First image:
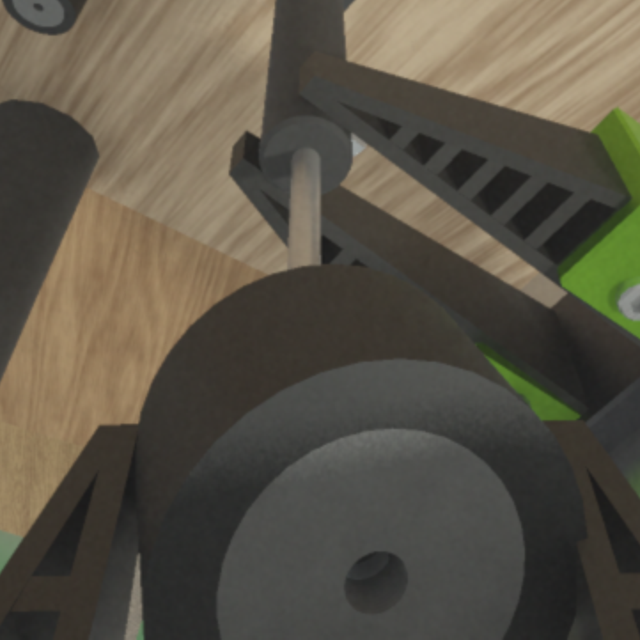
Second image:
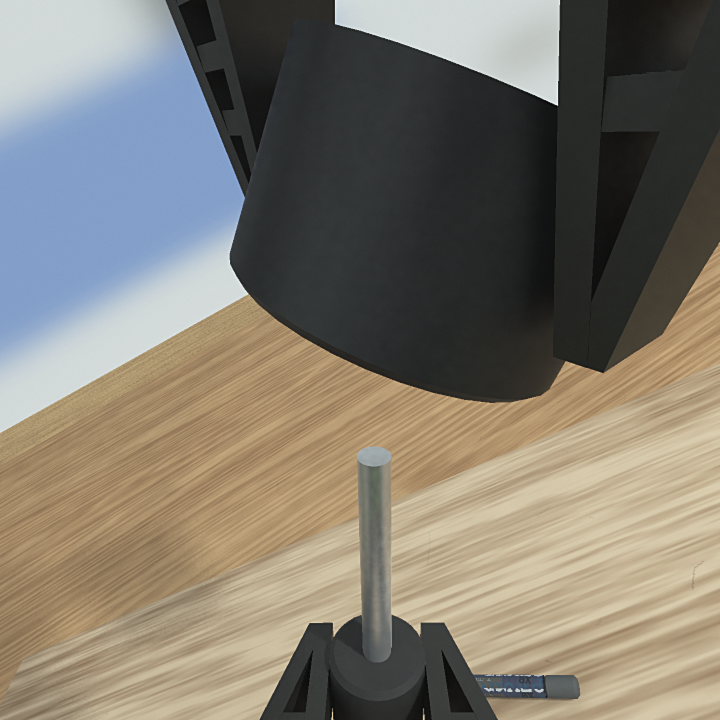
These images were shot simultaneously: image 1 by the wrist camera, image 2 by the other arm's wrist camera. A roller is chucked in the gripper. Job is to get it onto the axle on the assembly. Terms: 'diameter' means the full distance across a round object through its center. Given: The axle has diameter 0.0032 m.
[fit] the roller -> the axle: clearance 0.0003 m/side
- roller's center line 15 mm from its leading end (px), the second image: [470, 126]
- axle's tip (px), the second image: [374, 456]
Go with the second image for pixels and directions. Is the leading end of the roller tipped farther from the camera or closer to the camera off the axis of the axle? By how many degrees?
closer, 1.2°
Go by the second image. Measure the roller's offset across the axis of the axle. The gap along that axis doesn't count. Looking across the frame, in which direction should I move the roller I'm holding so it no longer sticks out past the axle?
To the left.
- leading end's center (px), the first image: [315, 434]
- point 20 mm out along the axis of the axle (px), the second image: [370, 239]
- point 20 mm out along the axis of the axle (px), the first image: [298, 516]
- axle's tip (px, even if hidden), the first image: [302, 317]
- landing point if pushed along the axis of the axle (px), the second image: [391, 457]
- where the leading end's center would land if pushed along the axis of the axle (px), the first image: [315, 307]
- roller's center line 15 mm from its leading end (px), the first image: [370, 567]
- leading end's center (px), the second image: [391, 314]
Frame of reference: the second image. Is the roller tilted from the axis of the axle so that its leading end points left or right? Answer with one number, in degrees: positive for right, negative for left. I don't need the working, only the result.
-21.9
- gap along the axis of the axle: 14 mm
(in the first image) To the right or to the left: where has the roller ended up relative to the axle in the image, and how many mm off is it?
To the right, 1 mm
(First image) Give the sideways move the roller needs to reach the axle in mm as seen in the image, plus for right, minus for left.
-1 mm
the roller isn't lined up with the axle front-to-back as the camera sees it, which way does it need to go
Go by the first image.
back, away from the camera
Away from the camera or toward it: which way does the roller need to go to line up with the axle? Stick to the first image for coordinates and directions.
away
